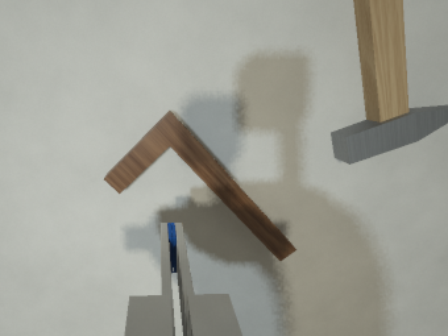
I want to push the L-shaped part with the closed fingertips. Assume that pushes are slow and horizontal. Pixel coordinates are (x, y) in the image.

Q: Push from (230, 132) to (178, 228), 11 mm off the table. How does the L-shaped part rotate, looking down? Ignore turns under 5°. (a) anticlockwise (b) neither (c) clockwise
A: a
